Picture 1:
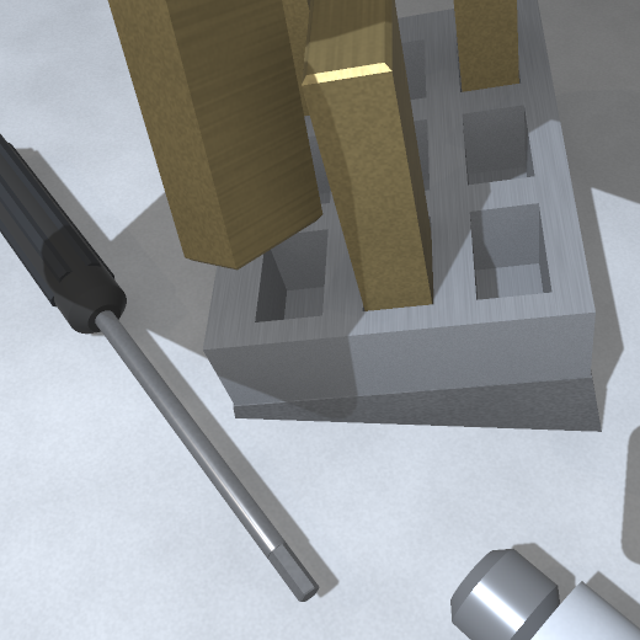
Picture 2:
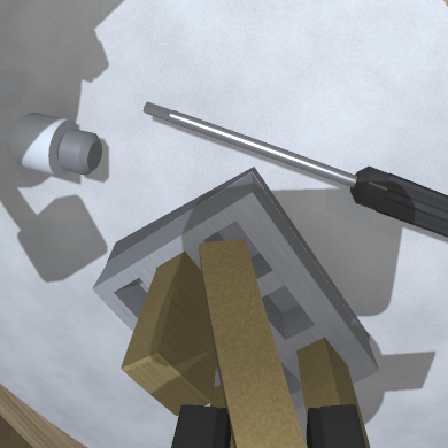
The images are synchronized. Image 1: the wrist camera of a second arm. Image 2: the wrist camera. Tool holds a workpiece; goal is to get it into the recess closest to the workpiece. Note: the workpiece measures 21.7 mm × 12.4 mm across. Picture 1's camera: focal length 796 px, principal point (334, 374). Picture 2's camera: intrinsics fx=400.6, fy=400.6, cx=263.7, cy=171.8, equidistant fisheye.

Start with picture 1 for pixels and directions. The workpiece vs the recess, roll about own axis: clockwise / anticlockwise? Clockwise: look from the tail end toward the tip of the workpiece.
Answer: clockwise
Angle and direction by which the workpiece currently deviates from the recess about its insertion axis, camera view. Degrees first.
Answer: 32° clockwise
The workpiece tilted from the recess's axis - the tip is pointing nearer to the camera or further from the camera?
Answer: nearer
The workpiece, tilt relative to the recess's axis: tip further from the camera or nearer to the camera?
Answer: nearer
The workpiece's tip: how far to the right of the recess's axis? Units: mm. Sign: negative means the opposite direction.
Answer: -3.9
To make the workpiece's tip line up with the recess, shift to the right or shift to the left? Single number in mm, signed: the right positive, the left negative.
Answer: 3.9
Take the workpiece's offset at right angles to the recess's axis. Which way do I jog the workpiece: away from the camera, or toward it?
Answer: away
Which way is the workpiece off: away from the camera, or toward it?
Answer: toward
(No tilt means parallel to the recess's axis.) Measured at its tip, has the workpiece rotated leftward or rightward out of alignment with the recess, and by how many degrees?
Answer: Leftward, 8°
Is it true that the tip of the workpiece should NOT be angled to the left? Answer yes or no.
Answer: yes
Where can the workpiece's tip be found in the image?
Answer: (256, 240)
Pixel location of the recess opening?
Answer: (292, 274)
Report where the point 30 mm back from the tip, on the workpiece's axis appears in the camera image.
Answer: (211, 56)
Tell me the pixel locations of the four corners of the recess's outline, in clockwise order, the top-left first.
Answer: (265, 236), (328, 229), (322, 315), (254, 322)
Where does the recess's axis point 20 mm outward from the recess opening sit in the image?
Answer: (264, 198)
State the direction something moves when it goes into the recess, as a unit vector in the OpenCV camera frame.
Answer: [0.21, 0.57, 0.80]
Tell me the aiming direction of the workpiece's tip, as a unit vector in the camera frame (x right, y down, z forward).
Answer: [0.17, 0.83, 0.53]
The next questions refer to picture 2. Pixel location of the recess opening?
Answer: (238, 255)
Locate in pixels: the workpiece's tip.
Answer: (222, 264)
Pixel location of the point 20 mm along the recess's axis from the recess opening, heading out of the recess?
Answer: (237, 290)
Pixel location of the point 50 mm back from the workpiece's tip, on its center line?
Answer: (262, 436)
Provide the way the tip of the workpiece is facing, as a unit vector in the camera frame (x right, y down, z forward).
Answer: [-0.23, -0.59, 0.78]
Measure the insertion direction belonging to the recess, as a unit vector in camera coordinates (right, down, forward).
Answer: [-0.04, -0.31, 0.95]
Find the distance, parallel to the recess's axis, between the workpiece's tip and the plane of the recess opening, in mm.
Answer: 18.7 mm
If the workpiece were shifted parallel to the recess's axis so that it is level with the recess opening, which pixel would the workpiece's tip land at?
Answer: (225, 234)
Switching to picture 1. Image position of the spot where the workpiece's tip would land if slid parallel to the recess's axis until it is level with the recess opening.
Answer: (284, 309)
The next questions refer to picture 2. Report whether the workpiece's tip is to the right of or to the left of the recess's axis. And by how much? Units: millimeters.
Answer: left, 4.7 mm
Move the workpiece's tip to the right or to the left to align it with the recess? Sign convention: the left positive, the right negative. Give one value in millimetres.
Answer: -4.7
